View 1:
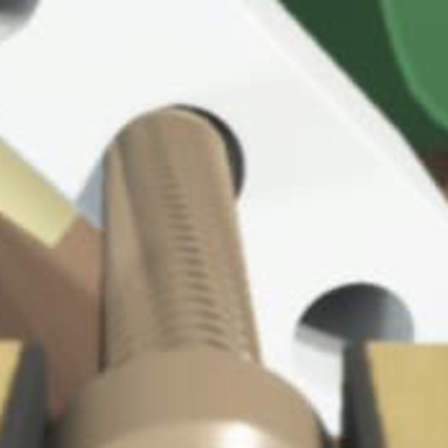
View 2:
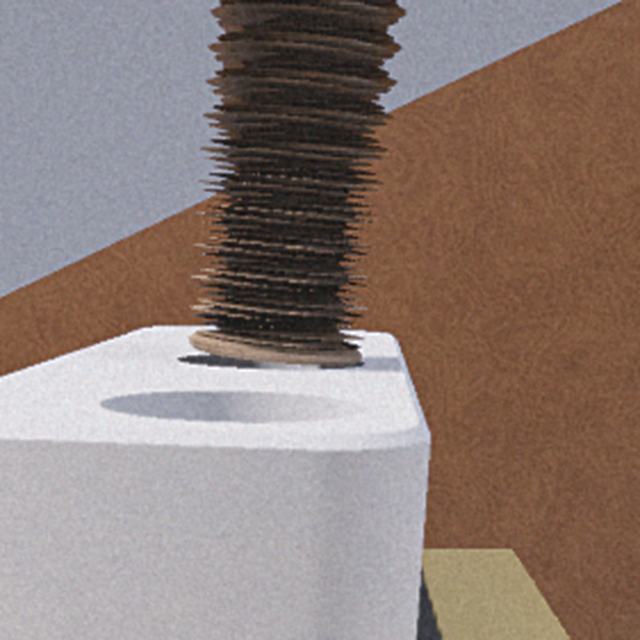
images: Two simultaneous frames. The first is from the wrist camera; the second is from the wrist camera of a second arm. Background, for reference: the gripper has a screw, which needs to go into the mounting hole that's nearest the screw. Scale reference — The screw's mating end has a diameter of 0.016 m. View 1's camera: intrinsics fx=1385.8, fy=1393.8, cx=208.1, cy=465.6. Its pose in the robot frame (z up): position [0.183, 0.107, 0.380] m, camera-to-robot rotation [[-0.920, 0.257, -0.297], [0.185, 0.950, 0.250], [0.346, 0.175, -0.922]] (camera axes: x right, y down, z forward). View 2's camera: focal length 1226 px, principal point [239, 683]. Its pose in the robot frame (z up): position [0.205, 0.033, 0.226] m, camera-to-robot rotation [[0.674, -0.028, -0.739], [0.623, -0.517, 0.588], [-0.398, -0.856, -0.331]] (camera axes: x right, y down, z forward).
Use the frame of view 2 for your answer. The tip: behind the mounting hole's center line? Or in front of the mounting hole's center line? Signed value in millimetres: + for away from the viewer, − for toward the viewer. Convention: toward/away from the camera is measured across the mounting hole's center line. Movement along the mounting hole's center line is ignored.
-1.7

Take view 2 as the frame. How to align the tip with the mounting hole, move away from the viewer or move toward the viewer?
Away

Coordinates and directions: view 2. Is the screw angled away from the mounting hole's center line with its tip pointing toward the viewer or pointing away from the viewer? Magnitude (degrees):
Away, 1°

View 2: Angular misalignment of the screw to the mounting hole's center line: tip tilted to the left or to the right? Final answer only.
Left
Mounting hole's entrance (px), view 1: [178, 171]
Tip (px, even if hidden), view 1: [166, 166]
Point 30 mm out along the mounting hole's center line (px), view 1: [203, 269]
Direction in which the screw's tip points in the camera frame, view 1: [-0.05, -0.56, 0.82]
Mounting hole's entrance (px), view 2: [270, 361]
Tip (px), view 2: [274, 354]
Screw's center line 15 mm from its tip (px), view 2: [292, 172]
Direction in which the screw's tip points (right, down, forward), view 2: [-0.09, 0.93, 0.34]
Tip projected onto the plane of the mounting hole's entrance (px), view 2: [274, 362]
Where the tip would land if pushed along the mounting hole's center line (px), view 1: [166, 165]

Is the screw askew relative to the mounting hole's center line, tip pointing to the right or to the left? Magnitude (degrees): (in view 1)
Right, 4°
